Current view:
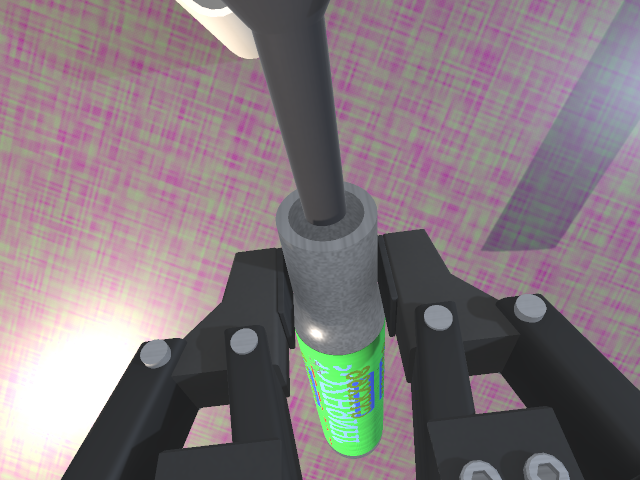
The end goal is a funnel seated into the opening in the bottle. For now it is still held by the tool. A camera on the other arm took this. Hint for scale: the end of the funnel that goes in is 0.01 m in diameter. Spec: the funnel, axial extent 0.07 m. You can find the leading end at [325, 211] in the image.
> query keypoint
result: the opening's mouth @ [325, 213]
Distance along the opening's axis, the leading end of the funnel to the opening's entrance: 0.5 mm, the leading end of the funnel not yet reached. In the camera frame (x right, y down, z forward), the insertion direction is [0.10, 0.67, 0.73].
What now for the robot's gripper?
Tilt the funnel's tail end 3 degrees right and 4 degrees to the near side, pivoting on its leading end. Then slide it straight in.
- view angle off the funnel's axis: 51 degrees
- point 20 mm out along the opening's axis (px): [314, 120]
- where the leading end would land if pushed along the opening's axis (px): [325, 213]
